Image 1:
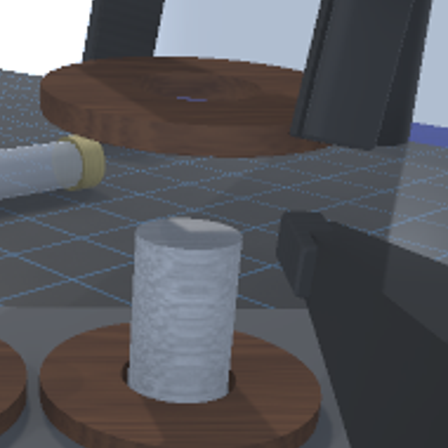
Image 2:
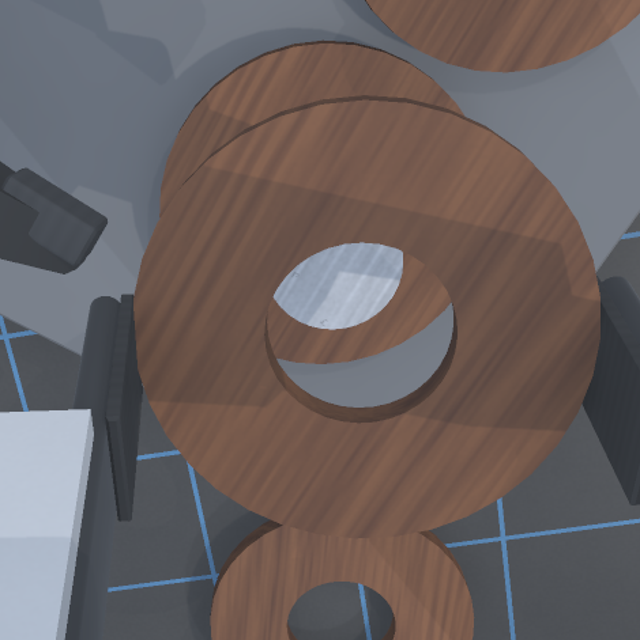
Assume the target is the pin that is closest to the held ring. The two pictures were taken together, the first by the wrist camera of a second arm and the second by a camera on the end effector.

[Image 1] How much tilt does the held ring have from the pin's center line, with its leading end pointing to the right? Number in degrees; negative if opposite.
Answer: -1
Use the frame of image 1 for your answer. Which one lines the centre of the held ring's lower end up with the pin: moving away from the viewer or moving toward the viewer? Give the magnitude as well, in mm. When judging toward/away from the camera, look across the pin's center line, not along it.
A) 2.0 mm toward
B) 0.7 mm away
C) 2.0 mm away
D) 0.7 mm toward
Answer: A
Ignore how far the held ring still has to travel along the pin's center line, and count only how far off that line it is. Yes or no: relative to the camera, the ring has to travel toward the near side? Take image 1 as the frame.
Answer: Yes
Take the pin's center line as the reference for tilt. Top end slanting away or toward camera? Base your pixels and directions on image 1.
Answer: toward
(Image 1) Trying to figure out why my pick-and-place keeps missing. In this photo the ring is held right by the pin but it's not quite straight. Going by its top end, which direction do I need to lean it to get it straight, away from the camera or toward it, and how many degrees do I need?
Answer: Away from the camera, 4°
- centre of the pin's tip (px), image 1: (188, 233)
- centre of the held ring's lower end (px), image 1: (194, 112)
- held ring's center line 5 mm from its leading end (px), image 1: (196, 86)
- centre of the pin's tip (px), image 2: (333, 264)
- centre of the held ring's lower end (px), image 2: (359, 322)
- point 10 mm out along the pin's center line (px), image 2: (337, 285)
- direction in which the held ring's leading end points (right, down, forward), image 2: [0.13, -0.35, 0.93]
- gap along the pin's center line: 23.4 mm
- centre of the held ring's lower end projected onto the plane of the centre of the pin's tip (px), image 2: (346, 269)
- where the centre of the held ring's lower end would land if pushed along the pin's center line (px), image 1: (185, 230)
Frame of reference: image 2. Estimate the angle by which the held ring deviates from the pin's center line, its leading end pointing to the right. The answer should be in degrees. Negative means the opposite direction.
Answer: 3
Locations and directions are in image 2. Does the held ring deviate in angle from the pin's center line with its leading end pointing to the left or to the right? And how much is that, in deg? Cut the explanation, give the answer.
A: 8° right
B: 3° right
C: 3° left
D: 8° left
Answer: B
